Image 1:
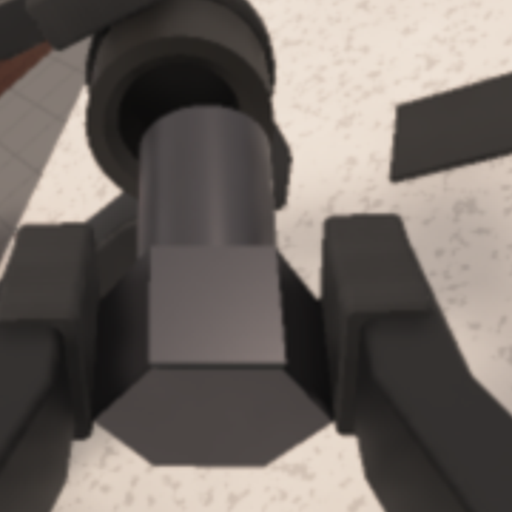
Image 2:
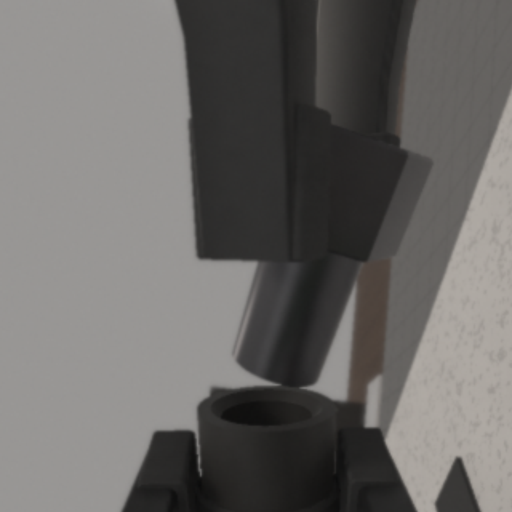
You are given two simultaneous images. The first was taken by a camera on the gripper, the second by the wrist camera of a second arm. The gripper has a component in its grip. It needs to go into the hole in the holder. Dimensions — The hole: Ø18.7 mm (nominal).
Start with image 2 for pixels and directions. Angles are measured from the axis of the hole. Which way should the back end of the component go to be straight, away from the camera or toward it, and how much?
Away from the camera, 9 degrees.
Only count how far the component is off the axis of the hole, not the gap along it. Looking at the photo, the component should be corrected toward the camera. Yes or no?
Yes
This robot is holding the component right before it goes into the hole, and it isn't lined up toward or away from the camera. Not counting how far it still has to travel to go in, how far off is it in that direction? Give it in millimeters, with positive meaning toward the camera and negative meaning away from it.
-3 mm
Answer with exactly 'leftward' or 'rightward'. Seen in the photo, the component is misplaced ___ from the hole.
rightward
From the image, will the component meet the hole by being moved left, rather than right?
Yes
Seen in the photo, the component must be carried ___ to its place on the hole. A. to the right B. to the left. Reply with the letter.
B
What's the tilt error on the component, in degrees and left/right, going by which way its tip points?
17° left
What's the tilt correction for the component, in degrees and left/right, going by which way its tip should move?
17° right
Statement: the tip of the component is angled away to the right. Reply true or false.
false
